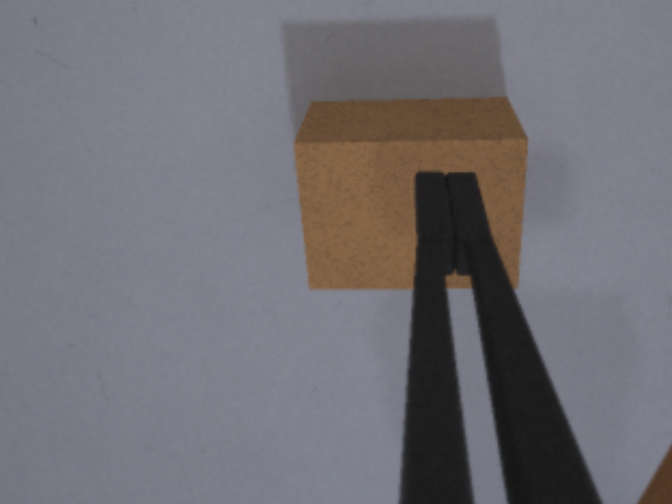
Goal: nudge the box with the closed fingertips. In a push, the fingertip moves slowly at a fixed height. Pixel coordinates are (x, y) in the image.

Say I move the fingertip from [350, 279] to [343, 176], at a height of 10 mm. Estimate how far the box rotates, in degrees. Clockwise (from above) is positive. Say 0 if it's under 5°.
32
